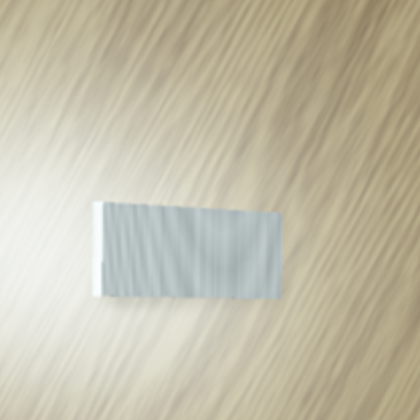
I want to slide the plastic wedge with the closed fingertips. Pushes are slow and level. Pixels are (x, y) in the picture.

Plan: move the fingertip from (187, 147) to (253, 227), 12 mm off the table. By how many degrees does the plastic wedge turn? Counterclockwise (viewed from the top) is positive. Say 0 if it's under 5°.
-15
